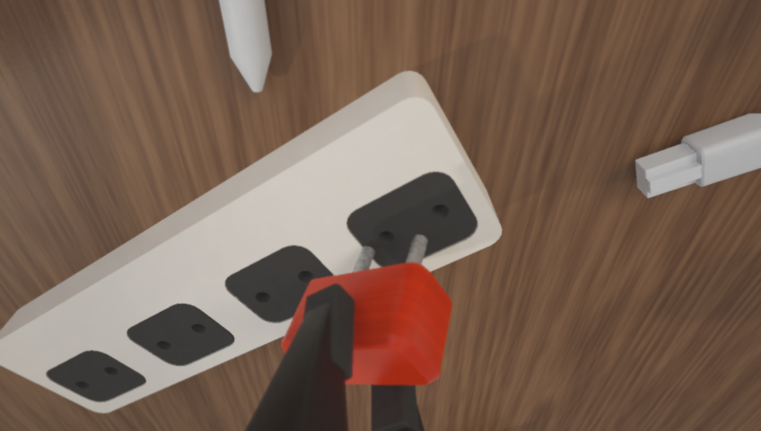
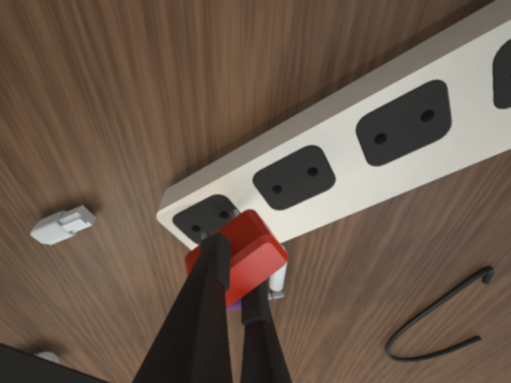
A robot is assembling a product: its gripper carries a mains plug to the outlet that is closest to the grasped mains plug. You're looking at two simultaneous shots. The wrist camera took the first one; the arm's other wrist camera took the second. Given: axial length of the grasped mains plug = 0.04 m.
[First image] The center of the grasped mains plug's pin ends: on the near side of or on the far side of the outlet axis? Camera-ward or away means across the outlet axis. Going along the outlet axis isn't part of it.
Far side
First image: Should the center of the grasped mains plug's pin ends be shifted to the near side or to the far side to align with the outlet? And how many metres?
Near side, 0.0028 m
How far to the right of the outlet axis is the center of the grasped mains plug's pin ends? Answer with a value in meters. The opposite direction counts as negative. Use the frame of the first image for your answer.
-0.0063
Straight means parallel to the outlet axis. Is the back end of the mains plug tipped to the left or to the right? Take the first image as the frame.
left
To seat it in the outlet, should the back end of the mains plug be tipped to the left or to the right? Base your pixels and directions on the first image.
right
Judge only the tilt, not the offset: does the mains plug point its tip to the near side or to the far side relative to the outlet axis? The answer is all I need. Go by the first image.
Near side
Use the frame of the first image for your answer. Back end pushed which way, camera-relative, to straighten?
Toward the camera.
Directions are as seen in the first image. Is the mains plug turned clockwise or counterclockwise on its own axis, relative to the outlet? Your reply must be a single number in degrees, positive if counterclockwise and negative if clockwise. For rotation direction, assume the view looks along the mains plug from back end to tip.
0
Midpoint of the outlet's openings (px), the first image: [412, 225]
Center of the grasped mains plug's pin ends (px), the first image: [393, 244]
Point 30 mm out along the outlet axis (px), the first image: [422, 298]
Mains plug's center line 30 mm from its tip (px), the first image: [365, 330]
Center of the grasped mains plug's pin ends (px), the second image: [219, 223]
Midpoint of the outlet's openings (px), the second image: [209, 221]
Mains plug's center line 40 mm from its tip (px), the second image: [242, 278]
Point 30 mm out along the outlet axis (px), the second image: [203, 267]
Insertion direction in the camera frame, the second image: [-0.01, -0.61, 0.79]
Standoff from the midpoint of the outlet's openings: 0.0048 m
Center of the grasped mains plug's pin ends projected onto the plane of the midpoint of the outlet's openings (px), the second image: [220, 217]
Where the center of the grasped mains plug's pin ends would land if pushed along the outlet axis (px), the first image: [392, 234]
